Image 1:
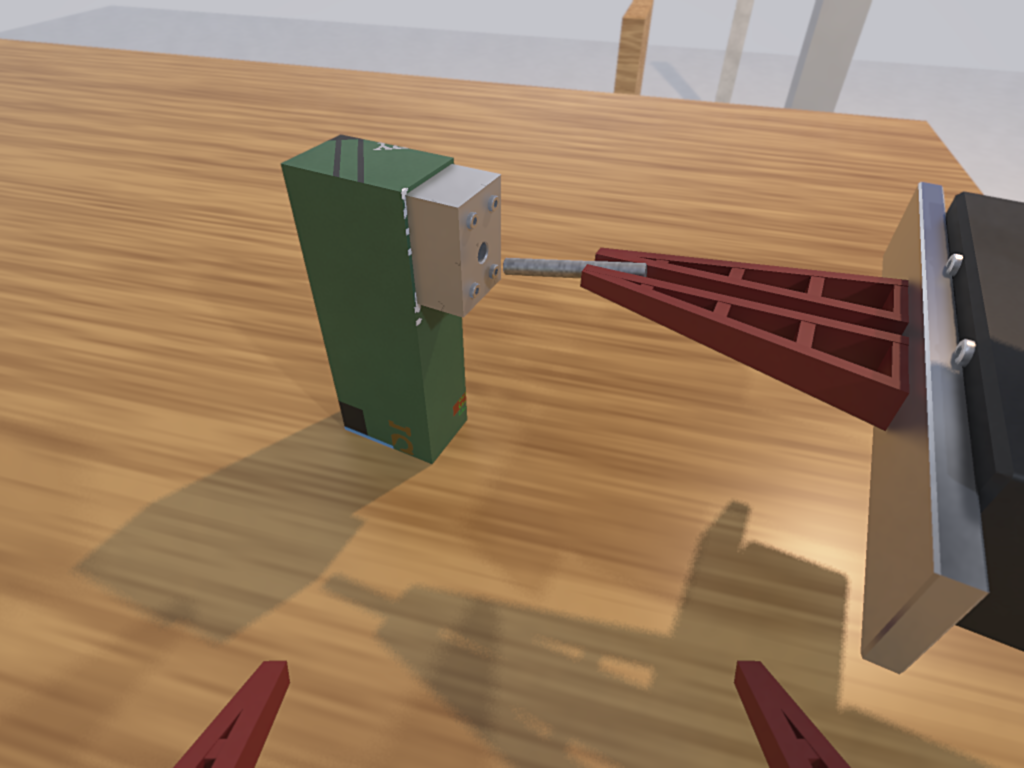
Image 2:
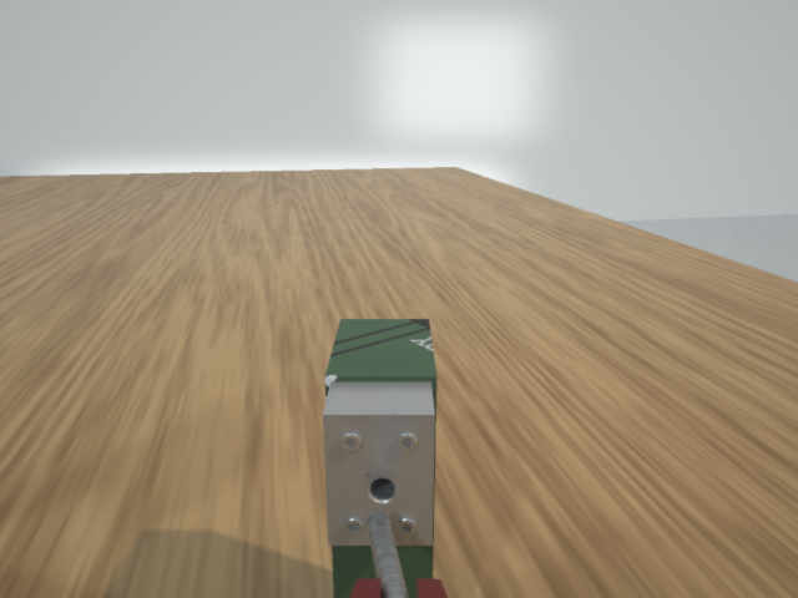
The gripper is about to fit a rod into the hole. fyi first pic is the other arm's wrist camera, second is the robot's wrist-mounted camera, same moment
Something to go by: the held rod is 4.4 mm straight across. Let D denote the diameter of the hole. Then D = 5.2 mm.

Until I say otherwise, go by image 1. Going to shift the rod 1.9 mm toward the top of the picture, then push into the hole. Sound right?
Not yet. Tilt the rod's rear end 11 degrees toward the bottom of the picture and 3 degrees to the near side, pivoting on its leading end. Then make that move, and push it straight in.
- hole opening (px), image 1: (483, 252)
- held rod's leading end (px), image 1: (505, 266)
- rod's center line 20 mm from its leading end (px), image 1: (580, 269)
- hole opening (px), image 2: (382, 490)
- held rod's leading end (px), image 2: (377, 520)
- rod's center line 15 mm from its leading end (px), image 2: (387, 566)
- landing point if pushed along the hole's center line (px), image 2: (378, 498)
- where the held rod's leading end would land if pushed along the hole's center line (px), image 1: (481, 260)
